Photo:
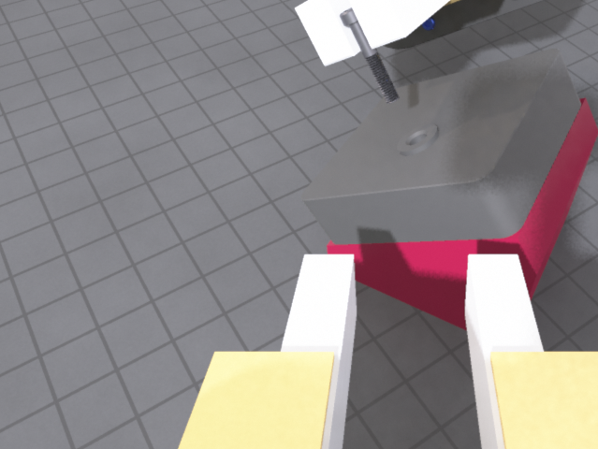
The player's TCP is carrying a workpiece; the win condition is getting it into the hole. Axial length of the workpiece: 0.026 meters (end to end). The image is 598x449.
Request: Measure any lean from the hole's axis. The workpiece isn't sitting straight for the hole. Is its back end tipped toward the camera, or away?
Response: Away
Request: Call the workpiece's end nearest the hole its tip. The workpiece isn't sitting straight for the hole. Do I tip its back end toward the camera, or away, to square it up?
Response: Toward
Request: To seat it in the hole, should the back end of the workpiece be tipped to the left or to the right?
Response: left
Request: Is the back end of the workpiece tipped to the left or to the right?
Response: right
